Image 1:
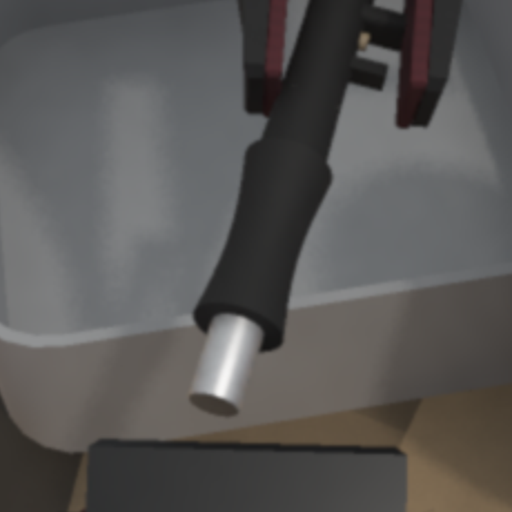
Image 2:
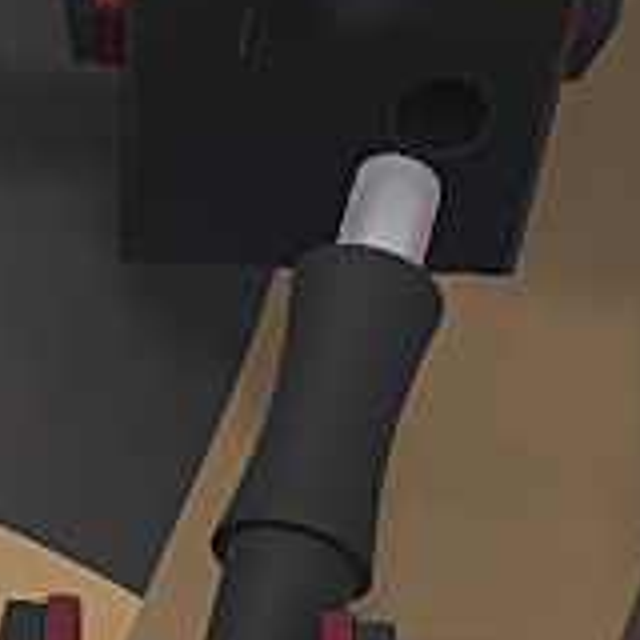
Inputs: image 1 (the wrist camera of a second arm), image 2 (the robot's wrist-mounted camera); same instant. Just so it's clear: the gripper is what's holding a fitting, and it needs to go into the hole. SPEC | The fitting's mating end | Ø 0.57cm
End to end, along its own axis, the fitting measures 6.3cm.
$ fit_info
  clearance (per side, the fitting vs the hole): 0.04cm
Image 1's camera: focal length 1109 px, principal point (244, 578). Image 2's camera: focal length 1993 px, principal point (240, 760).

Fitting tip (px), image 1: (213, 405)
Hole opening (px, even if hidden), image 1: (180, 466)
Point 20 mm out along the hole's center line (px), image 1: (187, 282)
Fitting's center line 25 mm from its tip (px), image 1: (277, 202)
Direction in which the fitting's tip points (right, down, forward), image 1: [-0.28, 0.93, -0.23]
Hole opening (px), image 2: (441, 119)
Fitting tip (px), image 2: (399, 182)
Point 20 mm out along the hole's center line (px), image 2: (459, 344)
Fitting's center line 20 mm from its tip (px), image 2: (327, 434)
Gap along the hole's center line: 7 mm
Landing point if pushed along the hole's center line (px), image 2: (395, 112)
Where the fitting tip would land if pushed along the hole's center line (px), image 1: (211, 466)

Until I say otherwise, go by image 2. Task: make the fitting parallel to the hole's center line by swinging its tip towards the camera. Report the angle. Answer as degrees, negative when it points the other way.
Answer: -5

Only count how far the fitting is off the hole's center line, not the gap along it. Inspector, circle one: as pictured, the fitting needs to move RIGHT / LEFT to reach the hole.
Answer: Right

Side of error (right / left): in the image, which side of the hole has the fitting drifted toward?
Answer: Left

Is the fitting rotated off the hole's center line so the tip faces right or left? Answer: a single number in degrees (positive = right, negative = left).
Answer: 16

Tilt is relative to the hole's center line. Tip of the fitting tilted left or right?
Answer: Right

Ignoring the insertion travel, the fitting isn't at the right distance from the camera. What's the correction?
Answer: Move it farther from the camera.

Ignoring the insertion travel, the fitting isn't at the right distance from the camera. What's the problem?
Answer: It's too close to the camera.

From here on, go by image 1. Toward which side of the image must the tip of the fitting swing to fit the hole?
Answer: Right

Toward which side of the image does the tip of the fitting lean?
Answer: Left
